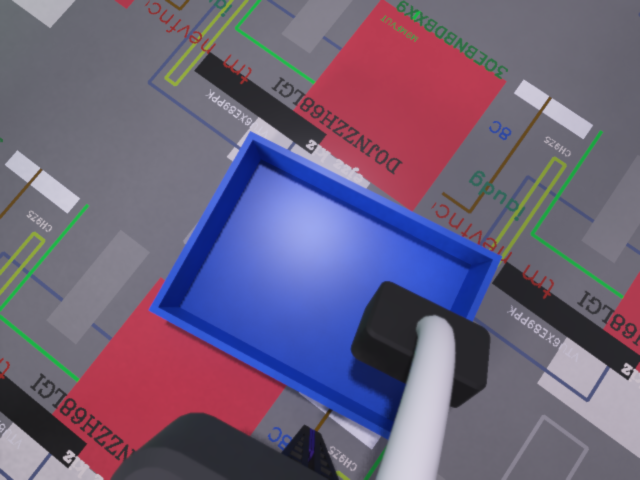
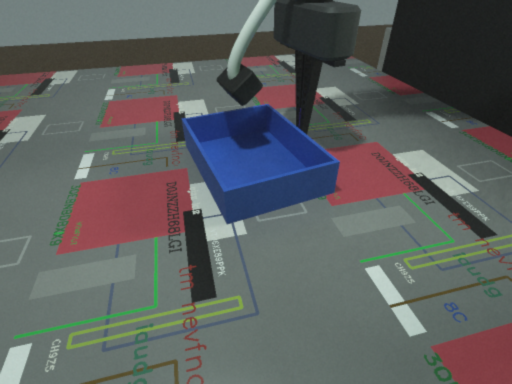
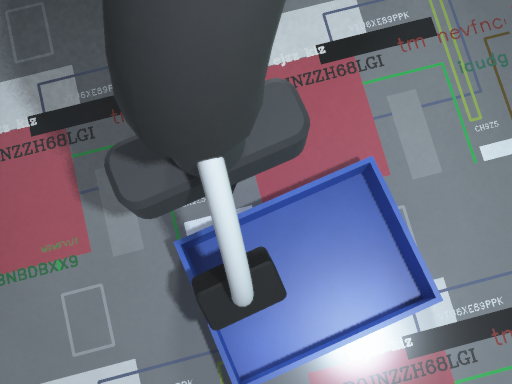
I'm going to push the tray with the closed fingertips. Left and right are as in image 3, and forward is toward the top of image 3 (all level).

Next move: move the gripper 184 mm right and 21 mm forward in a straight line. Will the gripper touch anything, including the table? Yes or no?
Yes
